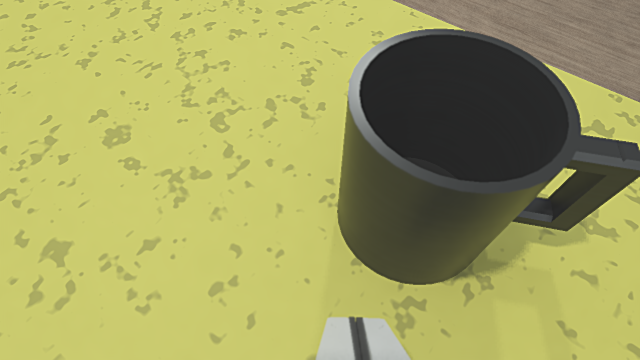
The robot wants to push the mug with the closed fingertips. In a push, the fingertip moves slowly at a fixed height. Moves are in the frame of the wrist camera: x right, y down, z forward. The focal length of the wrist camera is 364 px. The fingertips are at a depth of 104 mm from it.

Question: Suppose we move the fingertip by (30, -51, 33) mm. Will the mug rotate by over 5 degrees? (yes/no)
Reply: yes
